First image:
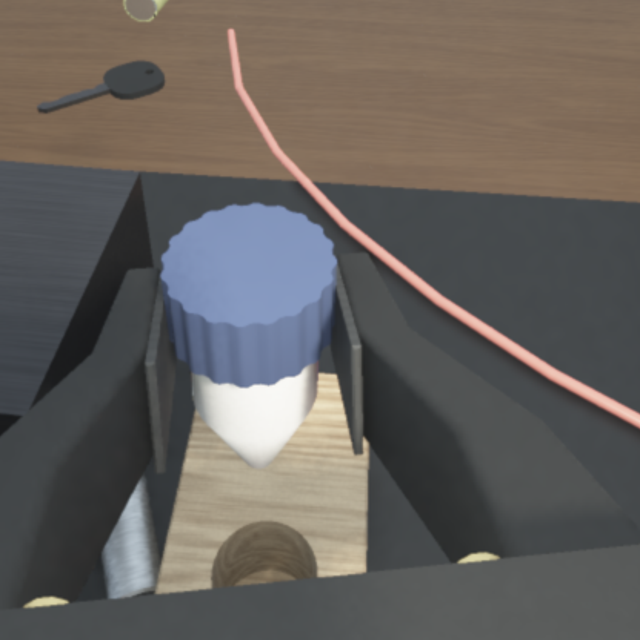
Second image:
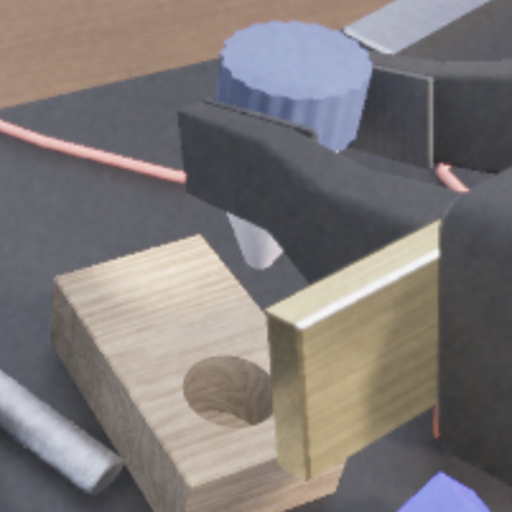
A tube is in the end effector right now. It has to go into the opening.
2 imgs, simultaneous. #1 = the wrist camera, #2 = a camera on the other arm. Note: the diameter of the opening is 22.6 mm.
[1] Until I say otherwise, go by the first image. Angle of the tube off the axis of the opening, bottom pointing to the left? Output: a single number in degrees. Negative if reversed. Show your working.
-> Bottom at (259, 455)
30 mm back along its center line: (253, 342)
If it were straight, that would be at (252, 347)
The difference has a component of 0.6 px to the right
At about 6.1 px/mm, that's 0.6 / 6.1 = 0.1 mm
Its back end leans asin(0.1 / 30) = 0° that way
Final answer: 0
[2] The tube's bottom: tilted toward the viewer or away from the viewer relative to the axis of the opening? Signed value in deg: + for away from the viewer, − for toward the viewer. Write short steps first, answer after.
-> If it were straight, the tube would be seen about 33° from end-on
It's seen about 35° from end-on
Its back end leans 35 - 33 = 2° away from the viewer, so its bottom points toward the viewer
Final answer: -2
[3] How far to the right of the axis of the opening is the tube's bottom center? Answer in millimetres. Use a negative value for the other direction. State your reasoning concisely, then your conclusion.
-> Bottom at (259, 455), opening at (264, 573)
Gap along the axis ≈ 41.6 mm
Pushed straight in, it lands at (265, 571)
Its miss has a component of 1.2 px to the right
Scale that way ≈ 4.76 px/mm
Offset = 1.2 / 4.76 = 0.3 mm
Final answer: 0.3
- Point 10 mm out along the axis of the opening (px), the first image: (263, 548)
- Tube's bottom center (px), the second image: (258, 260)
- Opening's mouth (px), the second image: (230, 390)
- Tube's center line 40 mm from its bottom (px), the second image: (288, 98)
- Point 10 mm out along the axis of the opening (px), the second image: (236, 362)
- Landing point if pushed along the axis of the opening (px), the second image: (230, 389)
